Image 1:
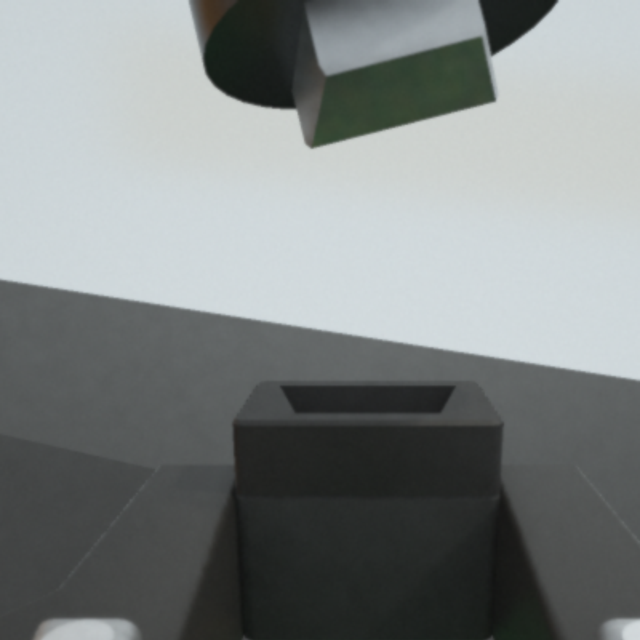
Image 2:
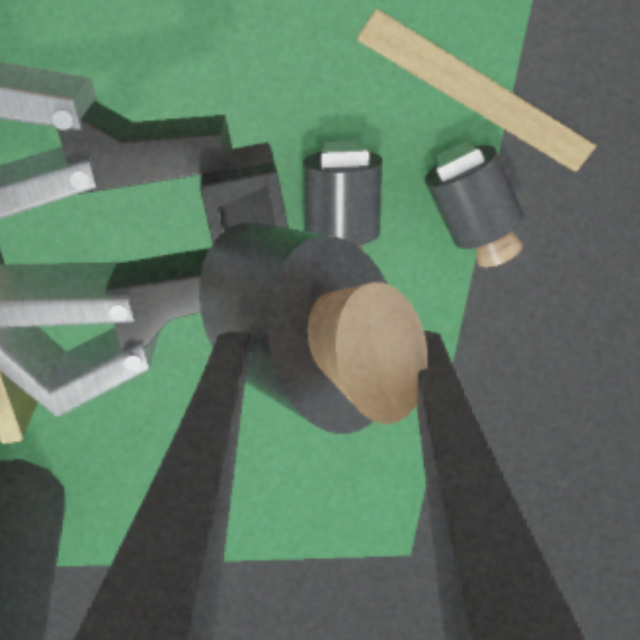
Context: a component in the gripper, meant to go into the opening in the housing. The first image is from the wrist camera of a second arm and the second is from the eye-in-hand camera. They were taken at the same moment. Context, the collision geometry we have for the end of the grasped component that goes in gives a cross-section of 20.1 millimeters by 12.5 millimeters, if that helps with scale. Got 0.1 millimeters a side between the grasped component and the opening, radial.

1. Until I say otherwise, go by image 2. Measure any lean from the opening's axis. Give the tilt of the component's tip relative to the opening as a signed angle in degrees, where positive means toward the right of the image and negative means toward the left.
-19.6°

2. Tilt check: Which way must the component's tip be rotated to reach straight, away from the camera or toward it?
The tip must be rotated 16.2° toward the camera.

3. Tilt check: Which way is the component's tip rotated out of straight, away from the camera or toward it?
The tip is rotated 16.2° away from the camera.

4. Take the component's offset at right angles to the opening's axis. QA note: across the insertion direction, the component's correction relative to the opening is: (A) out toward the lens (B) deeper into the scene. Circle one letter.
A

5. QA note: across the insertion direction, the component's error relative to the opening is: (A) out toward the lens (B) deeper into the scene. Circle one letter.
B

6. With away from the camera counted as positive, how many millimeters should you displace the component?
-3.5 mm

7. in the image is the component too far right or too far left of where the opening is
too far left

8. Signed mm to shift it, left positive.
-2.5 mm

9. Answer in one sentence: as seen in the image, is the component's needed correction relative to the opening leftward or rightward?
Its needed correction is rightward.
